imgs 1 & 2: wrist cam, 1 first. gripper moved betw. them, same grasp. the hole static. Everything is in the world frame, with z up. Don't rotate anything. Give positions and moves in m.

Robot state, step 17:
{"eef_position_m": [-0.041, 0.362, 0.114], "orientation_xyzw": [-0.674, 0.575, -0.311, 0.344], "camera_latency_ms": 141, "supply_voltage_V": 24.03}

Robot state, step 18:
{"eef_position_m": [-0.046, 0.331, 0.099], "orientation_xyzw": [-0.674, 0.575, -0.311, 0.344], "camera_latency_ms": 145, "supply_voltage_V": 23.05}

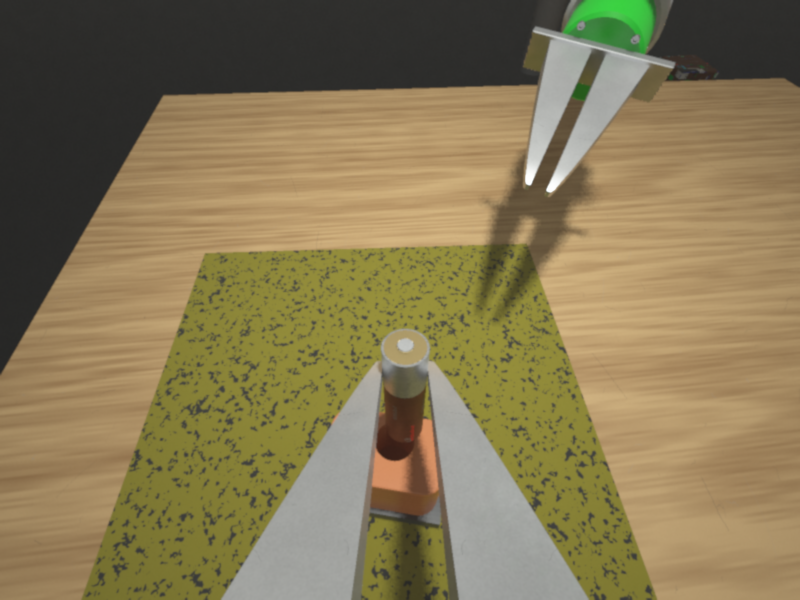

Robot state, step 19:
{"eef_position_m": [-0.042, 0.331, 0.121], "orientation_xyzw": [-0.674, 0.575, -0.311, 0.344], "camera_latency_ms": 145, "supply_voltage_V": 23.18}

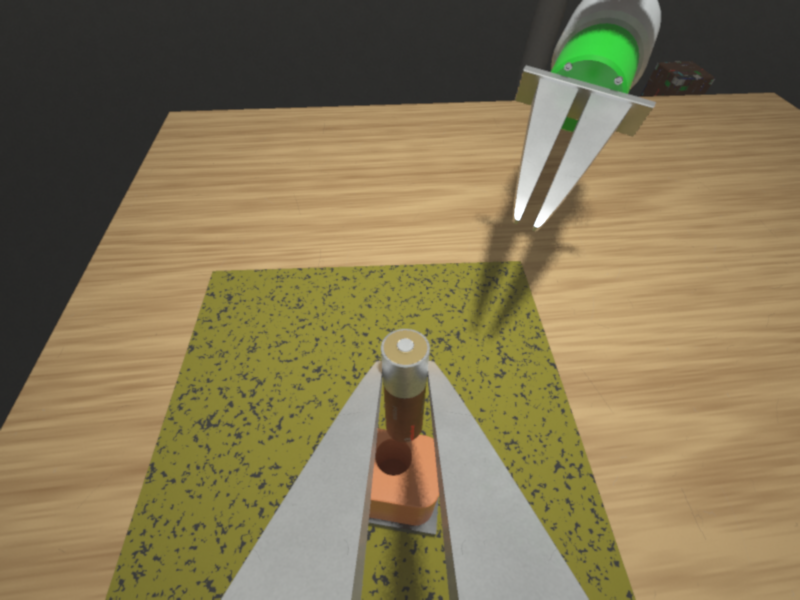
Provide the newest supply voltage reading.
23.18 V

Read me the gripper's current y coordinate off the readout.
0.331

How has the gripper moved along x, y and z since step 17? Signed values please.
[-0.001, -0.031, 0.007]
